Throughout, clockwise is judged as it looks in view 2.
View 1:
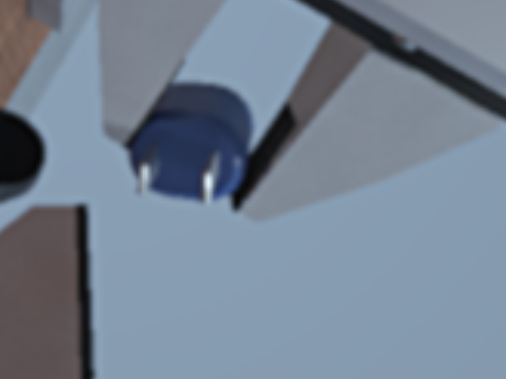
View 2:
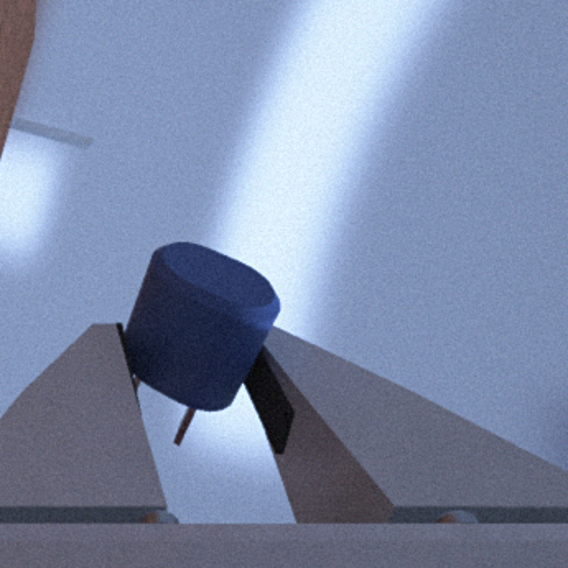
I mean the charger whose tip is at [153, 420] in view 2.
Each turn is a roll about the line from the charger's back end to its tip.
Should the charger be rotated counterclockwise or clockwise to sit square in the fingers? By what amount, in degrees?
Counterclockwise, 29°
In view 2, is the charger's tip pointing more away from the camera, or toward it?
Away
